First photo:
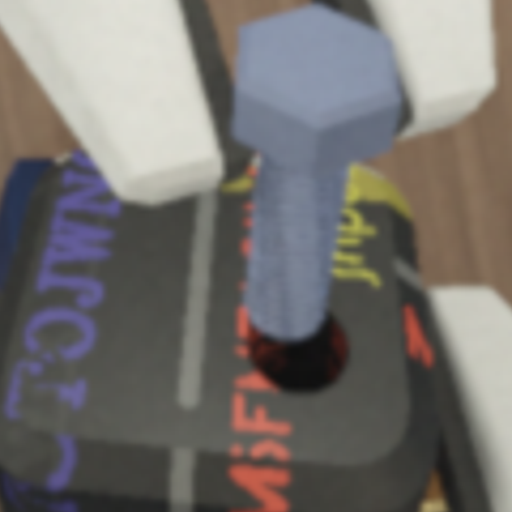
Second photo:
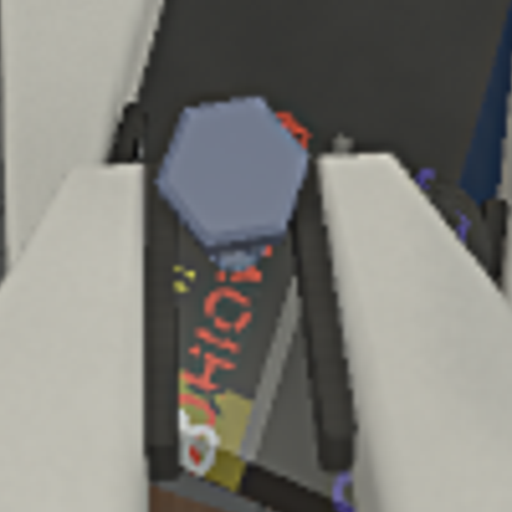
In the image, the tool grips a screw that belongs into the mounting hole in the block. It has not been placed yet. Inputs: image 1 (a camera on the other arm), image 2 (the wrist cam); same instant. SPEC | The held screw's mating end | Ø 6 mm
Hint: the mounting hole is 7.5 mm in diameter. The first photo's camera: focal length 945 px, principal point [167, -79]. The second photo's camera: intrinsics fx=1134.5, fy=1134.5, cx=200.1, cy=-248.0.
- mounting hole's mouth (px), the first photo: [297, 344]
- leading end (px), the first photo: [284, 304]
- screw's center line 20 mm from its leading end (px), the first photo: [310, 109]
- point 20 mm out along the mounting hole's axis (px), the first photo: [315, 156]
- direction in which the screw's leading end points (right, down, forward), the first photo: [-0.01, 0.83, 0.56]
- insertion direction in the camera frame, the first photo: [0.02, 0.82, 0.57]
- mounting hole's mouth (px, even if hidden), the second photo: [233, 209]
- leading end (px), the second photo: [235, 235]
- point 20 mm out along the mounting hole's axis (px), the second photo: [240, 152]
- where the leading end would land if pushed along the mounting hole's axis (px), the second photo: [235, 238]
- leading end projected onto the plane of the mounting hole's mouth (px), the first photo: [283, 315]
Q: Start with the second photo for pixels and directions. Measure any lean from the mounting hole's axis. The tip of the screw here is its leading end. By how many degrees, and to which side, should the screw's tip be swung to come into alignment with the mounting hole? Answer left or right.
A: 2 degrees, left
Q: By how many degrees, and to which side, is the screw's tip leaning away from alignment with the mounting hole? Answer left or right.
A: 2 degrees, right
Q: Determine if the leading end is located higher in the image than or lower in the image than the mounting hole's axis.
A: lower
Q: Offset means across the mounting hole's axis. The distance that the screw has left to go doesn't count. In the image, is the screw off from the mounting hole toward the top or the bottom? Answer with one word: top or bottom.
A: bottom
